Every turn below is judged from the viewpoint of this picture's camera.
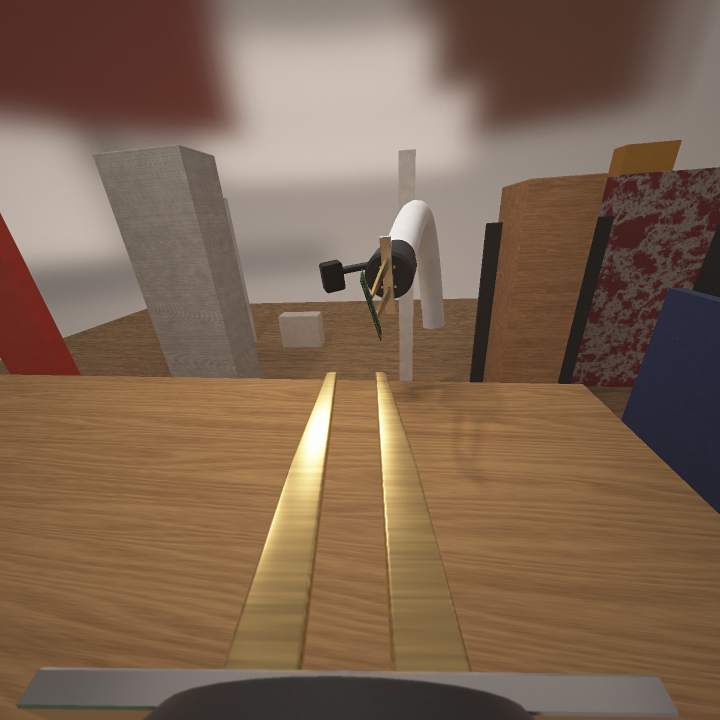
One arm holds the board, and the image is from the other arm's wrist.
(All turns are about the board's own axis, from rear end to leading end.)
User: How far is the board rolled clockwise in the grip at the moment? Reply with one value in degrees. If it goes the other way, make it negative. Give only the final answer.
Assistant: -12
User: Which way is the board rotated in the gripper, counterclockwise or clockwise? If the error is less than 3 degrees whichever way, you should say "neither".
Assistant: counterclockwise
